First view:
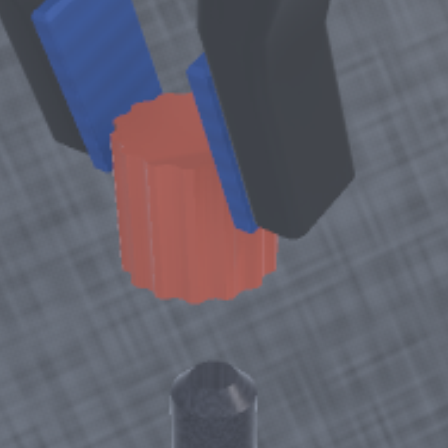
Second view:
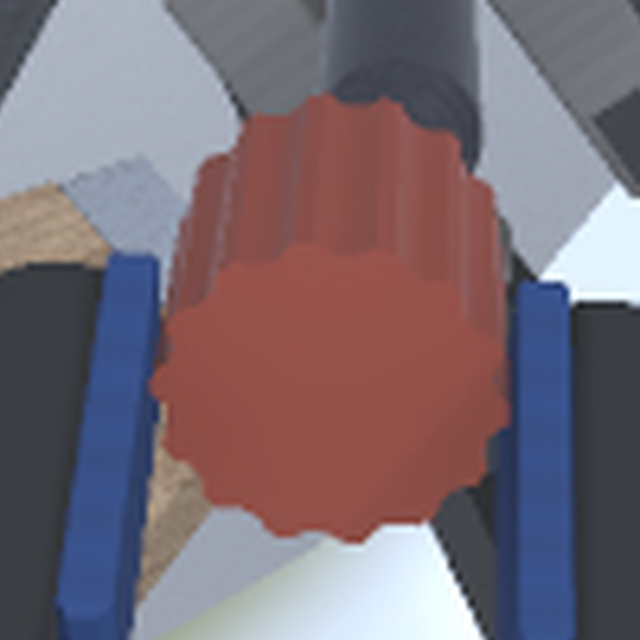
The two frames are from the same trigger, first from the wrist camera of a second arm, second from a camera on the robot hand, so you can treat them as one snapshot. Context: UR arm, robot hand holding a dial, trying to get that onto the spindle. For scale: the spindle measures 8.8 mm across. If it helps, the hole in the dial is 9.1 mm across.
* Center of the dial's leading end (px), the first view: (199, 258)
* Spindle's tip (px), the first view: (213, 375)
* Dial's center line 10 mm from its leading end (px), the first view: (196, 164)
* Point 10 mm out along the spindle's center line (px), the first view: (213, 291)
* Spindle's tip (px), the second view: (398, 153)
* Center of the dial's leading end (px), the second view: (341, 240)
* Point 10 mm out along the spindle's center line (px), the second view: (396, 241)
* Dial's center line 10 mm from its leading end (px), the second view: (333, 353)
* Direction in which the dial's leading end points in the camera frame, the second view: [0.02, -0.56, 0.83]
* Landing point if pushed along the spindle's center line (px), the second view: (349, 132)
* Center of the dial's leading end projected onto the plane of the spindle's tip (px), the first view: (200, 361)
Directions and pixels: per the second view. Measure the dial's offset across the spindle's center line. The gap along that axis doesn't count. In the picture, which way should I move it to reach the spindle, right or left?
right
